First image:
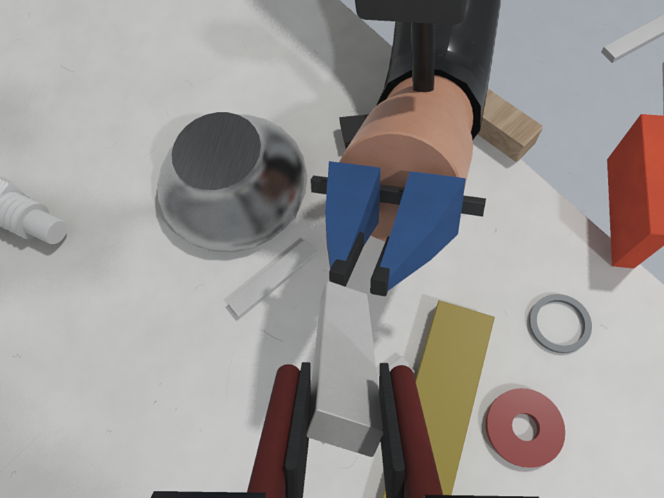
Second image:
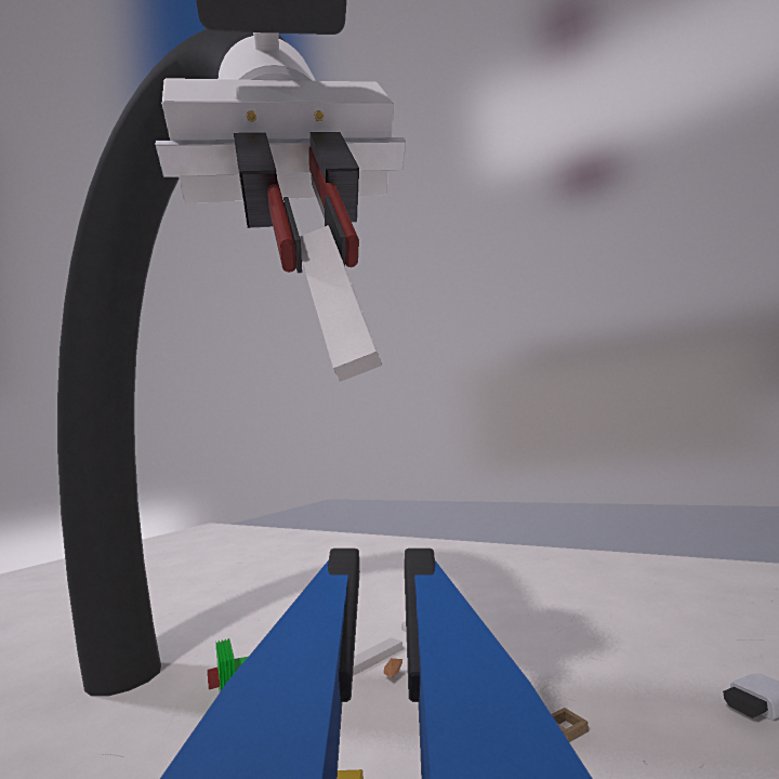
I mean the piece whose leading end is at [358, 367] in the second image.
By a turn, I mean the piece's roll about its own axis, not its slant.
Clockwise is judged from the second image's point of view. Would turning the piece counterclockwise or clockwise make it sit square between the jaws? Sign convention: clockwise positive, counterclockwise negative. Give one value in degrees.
20
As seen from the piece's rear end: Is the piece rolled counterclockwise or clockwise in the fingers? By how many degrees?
20° clockwise
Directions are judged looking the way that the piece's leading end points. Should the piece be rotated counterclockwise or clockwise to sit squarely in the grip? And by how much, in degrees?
20° counterclockwise
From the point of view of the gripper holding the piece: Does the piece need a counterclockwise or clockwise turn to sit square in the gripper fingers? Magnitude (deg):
20° counterclockwise
